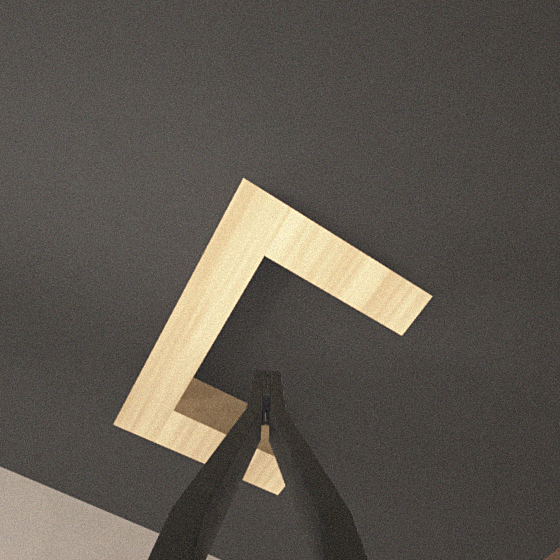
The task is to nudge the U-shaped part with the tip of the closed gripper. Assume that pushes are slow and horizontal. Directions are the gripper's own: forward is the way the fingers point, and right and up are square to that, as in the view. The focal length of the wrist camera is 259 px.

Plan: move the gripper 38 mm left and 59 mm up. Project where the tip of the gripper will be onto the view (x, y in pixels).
[197, 283]

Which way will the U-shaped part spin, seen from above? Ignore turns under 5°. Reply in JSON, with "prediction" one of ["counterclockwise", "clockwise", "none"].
{"prediction": "none"}

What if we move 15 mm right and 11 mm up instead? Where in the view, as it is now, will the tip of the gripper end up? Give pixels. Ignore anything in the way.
[294, 369]

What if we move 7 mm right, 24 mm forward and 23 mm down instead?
[276, 390]

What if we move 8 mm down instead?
[266, 396]
